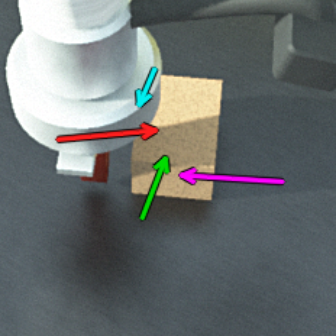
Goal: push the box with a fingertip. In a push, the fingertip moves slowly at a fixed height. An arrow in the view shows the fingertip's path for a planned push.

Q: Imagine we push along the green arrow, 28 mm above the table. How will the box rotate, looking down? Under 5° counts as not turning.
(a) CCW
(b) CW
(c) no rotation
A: c
